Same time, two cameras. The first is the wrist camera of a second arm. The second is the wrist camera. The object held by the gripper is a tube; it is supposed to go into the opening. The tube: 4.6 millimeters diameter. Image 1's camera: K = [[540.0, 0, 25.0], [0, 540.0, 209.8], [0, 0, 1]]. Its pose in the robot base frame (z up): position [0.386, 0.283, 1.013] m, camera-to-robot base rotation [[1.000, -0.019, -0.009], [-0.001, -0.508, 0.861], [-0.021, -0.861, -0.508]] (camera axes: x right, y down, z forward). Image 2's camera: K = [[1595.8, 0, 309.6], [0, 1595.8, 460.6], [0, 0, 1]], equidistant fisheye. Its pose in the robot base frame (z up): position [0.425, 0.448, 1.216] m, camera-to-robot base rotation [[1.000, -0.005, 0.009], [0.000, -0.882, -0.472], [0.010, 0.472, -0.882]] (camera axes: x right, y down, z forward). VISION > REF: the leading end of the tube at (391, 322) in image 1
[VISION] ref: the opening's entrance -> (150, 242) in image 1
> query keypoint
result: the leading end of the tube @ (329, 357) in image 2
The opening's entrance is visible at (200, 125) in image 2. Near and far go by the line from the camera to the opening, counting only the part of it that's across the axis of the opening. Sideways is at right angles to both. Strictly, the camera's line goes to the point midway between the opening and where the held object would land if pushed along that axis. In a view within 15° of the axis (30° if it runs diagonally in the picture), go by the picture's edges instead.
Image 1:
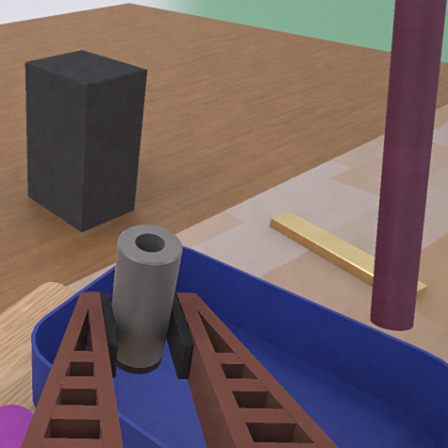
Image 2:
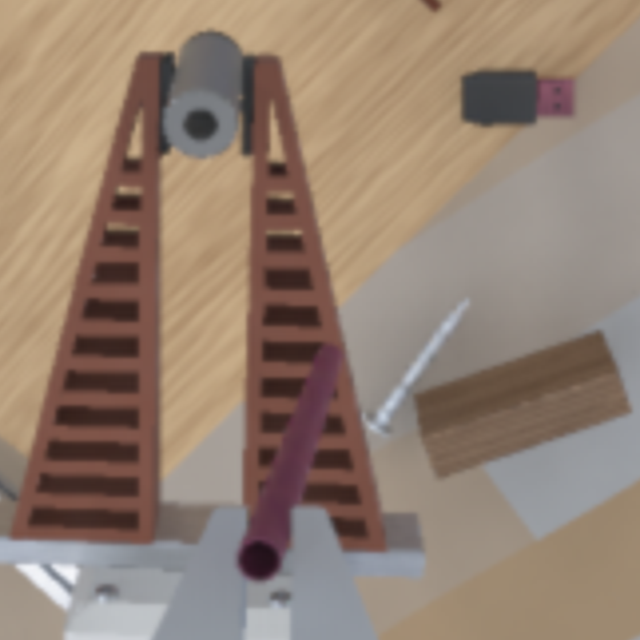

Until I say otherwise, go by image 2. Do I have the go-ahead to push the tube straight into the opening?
Not yet. Tilt the tube's tail end 5.3° right and 19.7° farther from the camera, pivoting on its tip. Shift the tube 24 mm left and 35 mm closer to the camera. Then slide it straight in.
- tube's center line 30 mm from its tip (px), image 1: (413, 81)
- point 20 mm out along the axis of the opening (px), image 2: (193, 170)
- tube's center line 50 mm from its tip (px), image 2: (309, 415)
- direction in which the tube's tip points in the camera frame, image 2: [0.07, -0.23, 0.97]
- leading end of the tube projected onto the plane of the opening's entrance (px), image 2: (328, 313)
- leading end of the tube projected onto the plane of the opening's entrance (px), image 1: (350, 398)
